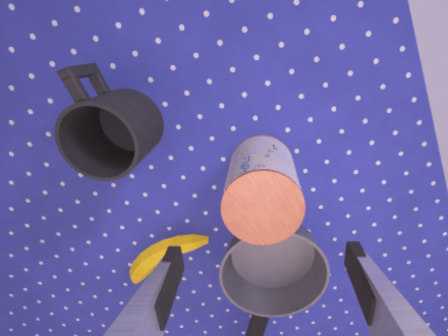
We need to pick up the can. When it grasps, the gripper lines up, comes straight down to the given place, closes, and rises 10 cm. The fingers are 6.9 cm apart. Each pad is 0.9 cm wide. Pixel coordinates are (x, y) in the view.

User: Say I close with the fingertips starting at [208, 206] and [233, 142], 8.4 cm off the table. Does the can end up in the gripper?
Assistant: No.
